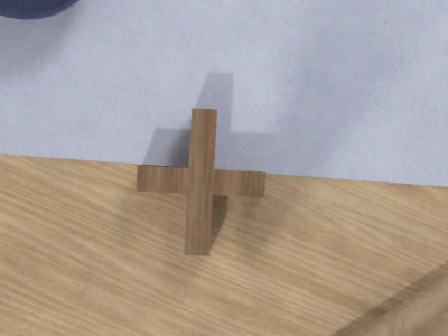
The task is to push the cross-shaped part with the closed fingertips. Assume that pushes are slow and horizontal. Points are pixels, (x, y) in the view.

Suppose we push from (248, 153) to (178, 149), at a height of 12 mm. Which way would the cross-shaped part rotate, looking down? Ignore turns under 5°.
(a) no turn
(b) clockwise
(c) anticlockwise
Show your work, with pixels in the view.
In the view, it goes mostly left.
The center of mass is at (201, 181).
The push's line passes above the center of mass.
Pushing left, above the center of mass, turns it counterclockwise.
Answer: c
